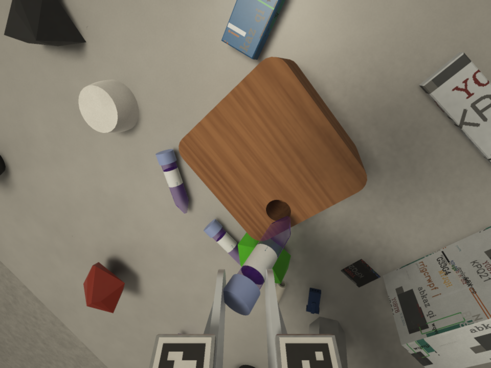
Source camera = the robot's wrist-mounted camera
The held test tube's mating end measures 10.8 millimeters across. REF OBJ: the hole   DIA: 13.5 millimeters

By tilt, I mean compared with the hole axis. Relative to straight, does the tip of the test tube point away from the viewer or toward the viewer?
toward
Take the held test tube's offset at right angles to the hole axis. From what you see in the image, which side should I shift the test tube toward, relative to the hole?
The left
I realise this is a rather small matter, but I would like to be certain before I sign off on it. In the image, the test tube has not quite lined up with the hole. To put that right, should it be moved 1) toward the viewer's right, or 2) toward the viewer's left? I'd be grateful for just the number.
2
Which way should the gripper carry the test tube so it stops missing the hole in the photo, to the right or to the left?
It should carry it to the left.
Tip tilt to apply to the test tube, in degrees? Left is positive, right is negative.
+12°
